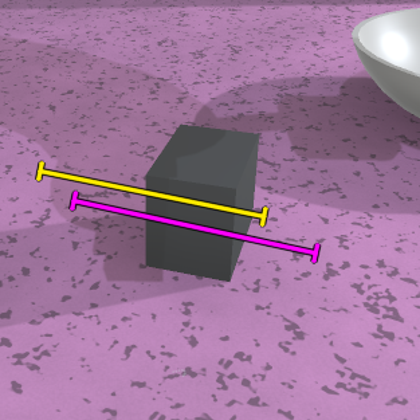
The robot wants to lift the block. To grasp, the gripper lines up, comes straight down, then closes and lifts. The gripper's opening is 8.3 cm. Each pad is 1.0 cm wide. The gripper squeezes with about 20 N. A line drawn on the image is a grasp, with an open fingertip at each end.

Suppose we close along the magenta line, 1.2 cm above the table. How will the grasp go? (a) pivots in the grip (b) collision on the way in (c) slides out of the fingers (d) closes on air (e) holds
e
